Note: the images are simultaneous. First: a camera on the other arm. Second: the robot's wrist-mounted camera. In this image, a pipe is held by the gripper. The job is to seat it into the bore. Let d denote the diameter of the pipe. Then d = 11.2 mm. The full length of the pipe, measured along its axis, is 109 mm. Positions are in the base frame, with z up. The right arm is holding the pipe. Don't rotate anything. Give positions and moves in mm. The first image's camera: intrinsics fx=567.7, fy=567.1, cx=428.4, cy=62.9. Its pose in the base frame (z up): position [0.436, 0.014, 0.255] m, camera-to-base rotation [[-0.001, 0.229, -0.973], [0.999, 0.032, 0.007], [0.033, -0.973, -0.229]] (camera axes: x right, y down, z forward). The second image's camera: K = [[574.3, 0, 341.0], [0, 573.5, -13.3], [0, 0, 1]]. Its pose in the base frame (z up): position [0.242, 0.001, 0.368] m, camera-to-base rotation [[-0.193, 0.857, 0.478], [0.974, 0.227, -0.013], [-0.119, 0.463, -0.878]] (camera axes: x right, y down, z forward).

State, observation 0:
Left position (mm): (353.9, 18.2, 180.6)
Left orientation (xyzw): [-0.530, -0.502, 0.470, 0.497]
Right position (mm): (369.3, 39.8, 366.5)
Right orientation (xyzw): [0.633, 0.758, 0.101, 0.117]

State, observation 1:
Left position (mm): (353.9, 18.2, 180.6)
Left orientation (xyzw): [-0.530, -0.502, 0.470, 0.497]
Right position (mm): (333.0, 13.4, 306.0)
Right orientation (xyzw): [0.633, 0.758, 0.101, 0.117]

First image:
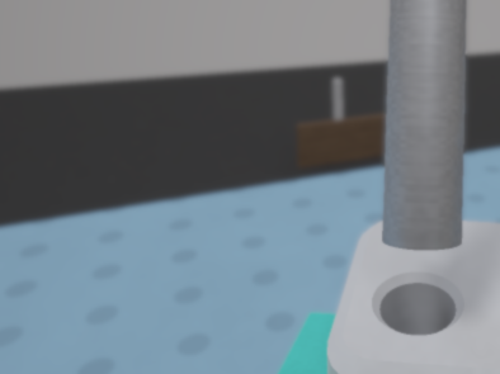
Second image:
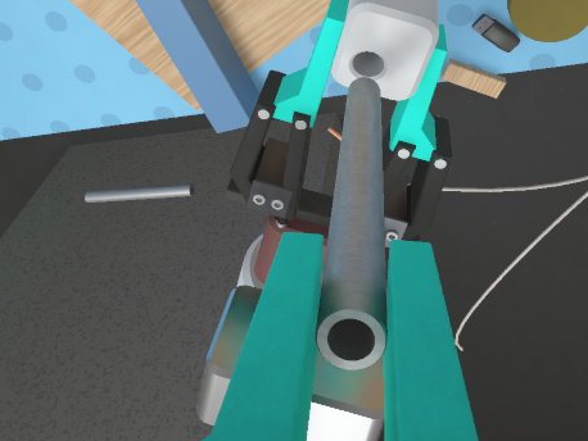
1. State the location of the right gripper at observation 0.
(369.3, 39.8, 366.5)
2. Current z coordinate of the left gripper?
180.6
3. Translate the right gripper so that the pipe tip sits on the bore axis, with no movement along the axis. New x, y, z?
(330.9, 13.1, 306.1)
